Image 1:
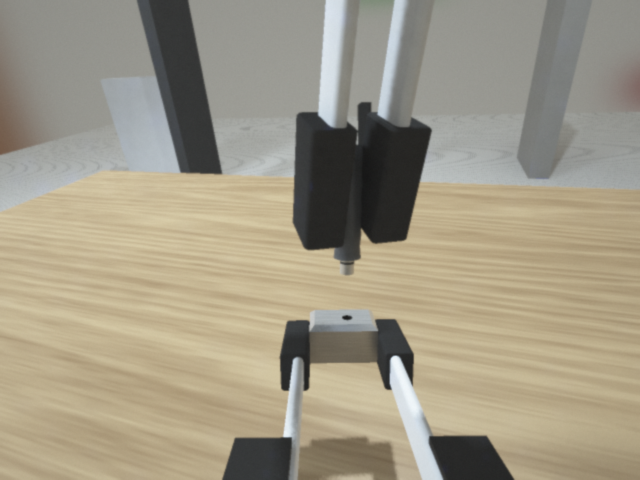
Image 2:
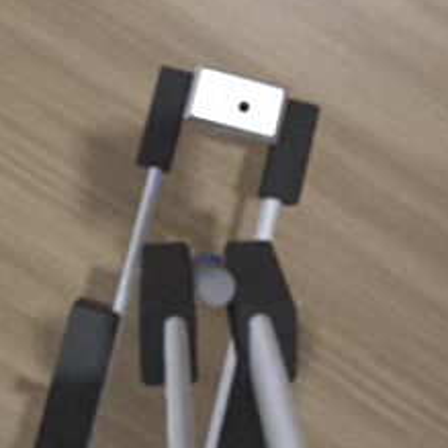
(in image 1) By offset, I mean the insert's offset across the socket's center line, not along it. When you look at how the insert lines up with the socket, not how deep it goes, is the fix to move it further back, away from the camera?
Yes
